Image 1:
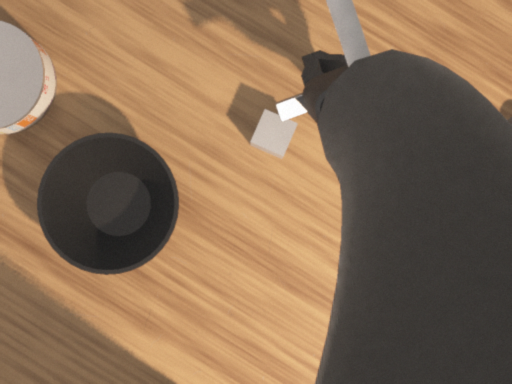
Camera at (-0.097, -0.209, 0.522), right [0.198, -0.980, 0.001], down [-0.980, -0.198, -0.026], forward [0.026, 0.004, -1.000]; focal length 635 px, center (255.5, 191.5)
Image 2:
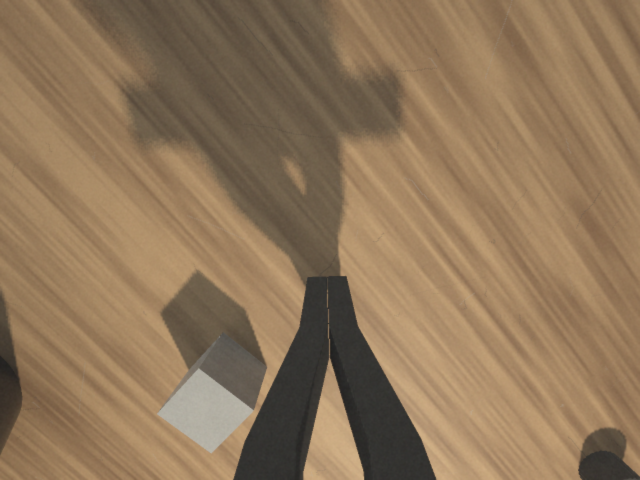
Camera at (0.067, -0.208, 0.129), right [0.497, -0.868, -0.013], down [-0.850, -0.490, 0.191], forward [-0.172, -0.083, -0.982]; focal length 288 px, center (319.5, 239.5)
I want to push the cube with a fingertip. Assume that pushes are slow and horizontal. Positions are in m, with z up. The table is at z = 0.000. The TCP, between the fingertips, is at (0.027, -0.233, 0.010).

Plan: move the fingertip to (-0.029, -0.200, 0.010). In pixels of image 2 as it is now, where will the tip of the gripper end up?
(204, 359)

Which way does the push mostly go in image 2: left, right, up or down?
left

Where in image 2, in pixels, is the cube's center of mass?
(217, 388)

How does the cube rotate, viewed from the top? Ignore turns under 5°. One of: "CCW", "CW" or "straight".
CCW
